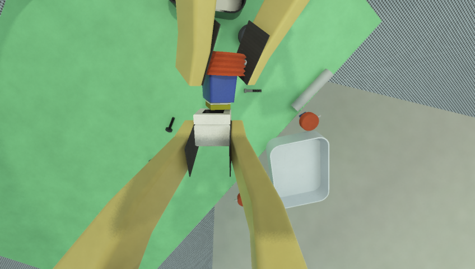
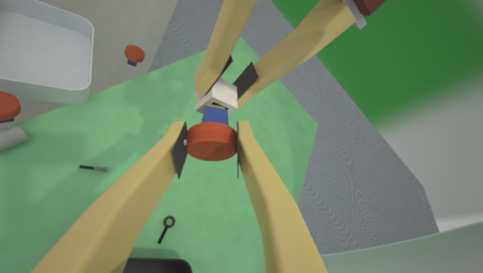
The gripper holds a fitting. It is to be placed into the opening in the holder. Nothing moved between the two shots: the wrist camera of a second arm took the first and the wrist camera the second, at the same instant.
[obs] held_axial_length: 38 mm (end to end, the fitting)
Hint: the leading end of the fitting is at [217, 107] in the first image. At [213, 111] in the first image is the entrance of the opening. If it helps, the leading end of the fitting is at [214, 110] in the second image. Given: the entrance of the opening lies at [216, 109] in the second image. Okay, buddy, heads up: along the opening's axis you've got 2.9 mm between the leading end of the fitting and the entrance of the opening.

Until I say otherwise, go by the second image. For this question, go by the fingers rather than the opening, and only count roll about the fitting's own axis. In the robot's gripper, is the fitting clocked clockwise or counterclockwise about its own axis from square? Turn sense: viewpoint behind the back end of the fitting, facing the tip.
Clockwise

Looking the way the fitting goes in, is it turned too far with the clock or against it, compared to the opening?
Against it

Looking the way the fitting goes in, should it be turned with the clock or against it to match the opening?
With it

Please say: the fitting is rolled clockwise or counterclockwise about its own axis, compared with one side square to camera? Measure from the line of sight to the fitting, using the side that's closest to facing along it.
Clockwise

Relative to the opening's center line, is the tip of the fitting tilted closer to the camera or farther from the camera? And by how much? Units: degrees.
3° farther

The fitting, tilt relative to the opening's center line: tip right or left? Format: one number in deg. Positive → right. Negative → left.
2

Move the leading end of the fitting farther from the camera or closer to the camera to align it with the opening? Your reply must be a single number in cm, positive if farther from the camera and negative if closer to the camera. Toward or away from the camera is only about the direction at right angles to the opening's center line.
0.3

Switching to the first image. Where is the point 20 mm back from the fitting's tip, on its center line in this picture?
[218, 80]

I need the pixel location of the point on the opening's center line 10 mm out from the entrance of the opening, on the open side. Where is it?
[213, 97]

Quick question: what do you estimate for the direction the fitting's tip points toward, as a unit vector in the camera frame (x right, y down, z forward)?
[-0.06, 0.94, 0.33]

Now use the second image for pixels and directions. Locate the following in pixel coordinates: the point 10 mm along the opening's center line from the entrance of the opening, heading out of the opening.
[216, 119]

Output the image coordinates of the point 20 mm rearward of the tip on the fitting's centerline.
[212, 131]

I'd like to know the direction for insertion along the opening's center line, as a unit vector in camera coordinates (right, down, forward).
[-0.04, -0.90, 0.43]

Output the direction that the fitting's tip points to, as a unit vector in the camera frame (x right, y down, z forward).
[-0.02, -0.87, 0.49]

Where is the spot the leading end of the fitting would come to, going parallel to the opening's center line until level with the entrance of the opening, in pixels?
[214, 107]

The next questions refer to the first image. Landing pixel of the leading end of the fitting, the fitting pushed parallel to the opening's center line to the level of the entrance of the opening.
[217, 111]
